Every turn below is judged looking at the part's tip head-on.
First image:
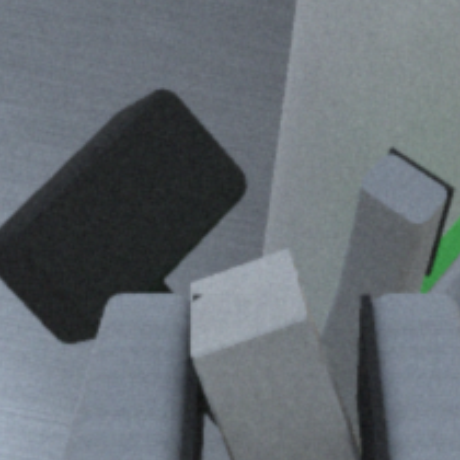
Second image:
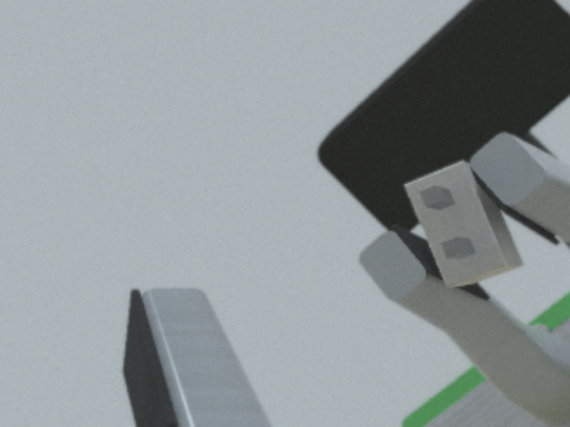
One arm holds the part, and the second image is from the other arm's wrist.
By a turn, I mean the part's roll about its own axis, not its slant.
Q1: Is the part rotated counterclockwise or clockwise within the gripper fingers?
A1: clockwise
